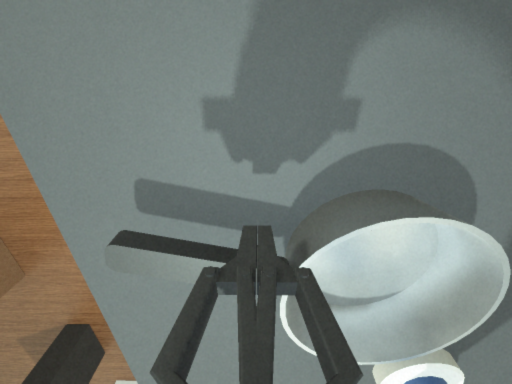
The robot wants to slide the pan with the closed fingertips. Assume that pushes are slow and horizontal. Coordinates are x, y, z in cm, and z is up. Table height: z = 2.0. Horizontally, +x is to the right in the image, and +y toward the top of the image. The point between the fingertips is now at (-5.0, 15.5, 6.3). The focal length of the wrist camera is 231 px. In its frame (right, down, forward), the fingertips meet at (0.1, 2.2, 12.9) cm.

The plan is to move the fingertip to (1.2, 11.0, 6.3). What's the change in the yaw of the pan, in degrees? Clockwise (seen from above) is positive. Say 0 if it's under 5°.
0

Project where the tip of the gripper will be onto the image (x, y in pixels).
(353, 288)

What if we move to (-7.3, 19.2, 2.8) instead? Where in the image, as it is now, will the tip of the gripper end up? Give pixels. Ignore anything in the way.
(221, 149)

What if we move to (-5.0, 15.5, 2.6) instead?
(257, 199)

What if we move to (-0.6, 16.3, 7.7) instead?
(348, 238)

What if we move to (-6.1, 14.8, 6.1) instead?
(238, 239)

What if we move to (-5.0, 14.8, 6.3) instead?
(257, 241)

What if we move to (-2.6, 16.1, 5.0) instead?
(298, 210)
